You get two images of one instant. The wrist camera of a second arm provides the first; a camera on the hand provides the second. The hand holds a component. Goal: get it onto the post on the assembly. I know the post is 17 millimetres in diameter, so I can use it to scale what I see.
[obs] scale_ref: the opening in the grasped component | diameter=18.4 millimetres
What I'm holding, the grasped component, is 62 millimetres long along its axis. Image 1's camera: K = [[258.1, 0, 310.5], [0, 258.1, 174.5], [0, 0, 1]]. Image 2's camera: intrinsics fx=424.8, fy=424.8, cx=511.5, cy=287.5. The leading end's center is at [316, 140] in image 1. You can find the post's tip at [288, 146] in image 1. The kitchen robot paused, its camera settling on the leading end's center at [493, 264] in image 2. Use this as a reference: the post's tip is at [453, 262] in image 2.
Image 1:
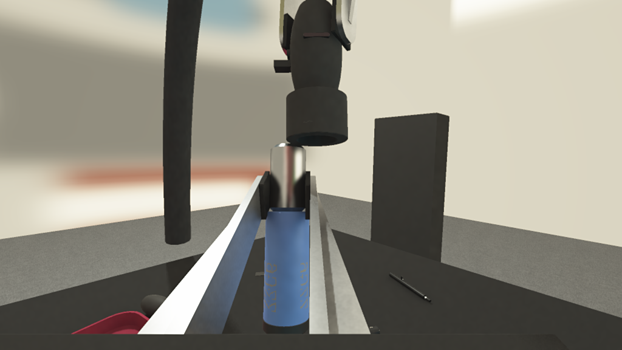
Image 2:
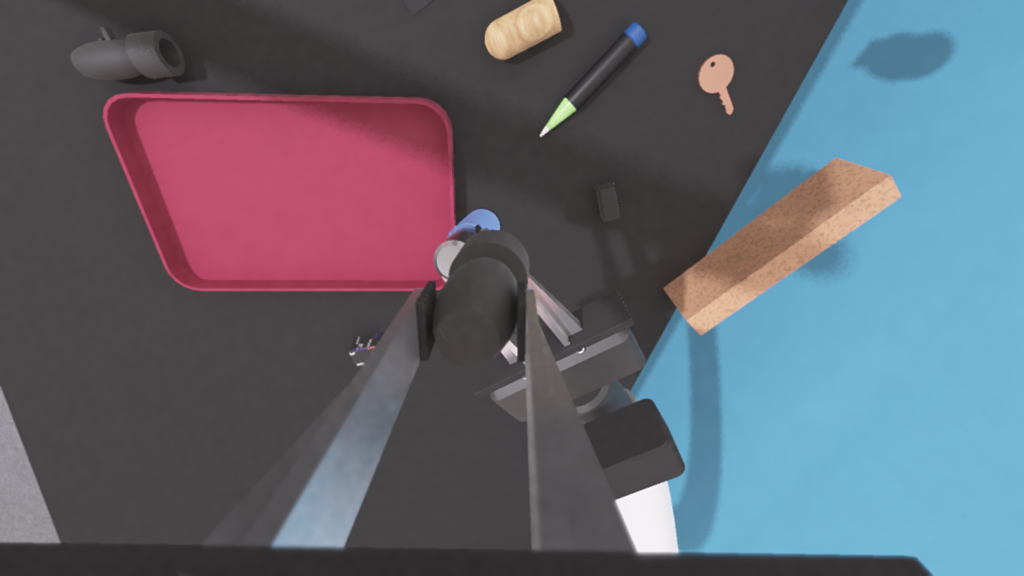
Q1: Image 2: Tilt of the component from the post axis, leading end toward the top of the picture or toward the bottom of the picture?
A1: up
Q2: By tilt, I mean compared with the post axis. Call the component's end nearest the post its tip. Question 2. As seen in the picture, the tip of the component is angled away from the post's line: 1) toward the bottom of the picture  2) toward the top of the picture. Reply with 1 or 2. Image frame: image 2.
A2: 2
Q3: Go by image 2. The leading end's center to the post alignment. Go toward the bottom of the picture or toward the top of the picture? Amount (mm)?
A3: up, 0.3 mm
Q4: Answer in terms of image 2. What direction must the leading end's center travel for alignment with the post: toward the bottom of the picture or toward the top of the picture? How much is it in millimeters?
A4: up, 0.3 mm
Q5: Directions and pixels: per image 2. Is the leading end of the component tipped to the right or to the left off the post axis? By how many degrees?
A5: left, 0.8°
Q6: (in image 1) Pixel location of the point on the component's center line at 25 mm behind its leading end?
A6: [316, 86]
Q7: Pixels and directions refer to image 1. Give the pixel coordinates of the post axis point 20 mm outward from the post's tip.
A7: [288, 107]
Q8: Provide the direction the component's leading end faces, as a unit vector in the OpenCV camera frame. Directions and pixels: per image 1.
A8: [0.01, 1.00, -0.09]
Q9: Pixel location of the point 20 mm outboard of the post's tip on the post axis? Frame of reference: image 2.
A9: [441, 277]
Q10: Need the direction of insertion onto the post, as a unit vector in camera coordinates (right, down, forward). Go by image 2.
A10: [0.08, -0.32, 0.94]
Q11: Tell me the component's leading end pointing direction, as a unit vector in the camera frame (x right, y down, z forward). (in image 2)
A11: [0.07, -0.36, 0.93]
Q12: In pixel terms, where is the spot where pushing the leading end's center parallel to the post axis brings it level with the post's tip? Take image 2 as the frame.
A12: [494, 263]
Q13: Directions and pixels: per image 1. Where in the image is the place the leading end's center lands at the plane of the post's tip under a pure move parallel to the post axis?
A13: [317, 142]
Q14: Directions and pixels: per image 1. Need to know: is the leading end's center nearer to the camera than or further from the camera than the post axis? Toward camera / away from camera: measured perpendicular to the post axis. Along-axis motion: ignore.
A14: nearer
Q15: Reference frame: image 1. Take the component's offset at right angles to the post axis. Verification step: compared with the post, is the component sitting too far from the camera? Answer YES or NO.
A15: NO
